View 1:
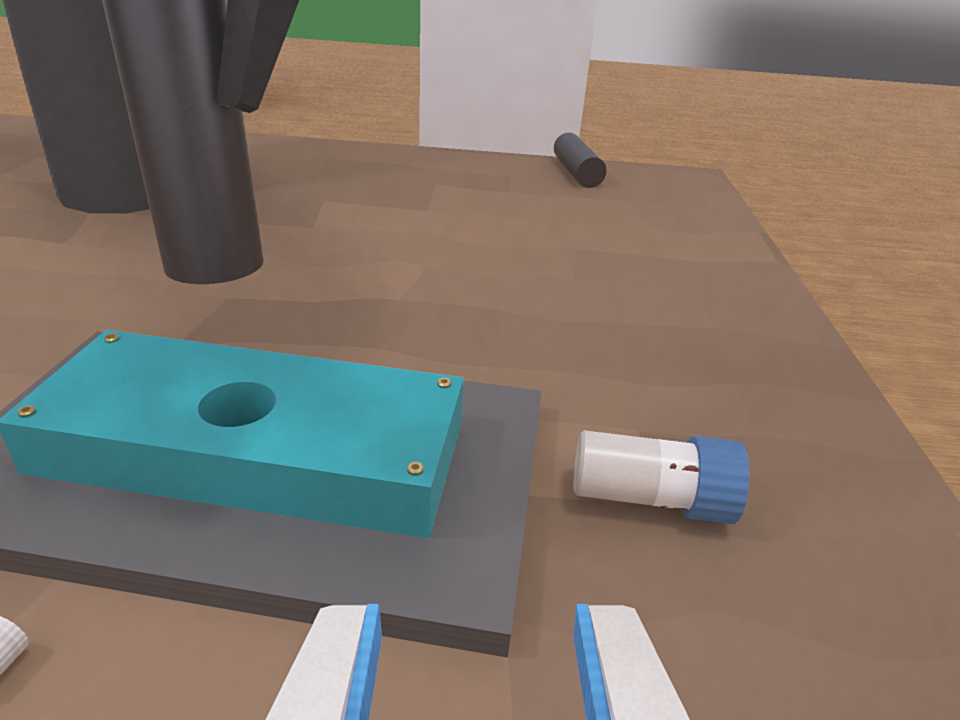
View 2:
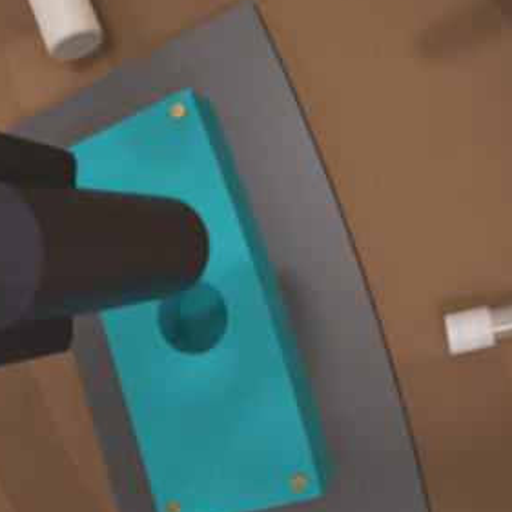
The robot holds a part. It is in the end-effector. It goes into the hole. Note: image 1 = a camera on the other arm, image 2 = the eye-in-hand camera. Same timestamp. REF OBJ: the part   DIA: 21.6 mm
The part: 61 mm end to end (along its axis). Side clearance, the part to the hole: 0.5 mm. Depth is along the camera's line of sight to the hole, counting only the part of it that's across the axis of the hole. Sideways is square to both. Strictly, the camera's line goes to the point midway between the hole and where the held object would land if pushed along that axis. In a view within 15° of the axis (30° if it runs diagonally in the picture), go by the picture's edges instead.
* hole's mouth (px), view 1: (237, 403)
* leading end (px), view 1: (214, 264)
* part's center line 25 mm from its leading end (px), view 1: (194, 153)
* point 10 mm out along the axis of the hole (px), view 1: (232, 376)
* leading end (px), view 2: (162, 247)
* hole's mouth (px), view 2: (191, 316)
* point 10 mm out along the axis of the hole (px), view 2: (179, 319)
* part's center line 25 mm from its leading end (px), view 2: (105, 249)
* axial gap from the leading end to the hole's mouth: 58.0 mm
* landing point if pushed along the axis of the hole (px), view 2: (242, 251)
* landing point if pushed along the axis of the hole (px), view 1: (248, 455)
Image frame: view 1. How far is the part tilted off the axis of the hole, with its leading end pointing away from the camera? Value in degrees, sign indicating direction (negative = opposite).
-2
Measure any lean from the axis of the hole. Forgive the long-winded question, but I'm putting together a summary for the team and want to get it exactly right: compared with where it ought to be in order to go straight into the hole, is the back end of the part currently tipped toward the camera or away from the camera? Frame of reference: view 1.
Away
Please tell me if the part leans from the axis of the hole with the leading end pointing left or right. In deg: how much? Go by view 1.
0°
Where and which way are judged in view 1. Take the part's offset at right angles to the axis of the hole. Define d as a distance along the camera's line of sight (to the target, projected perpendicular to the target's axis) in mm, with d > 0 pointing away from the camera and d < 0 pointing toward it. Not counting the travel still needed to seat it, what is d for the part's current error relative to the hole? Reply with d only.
-24.9
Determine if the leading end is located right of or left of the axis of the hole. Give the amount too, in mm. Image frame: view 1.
0.4 mm right
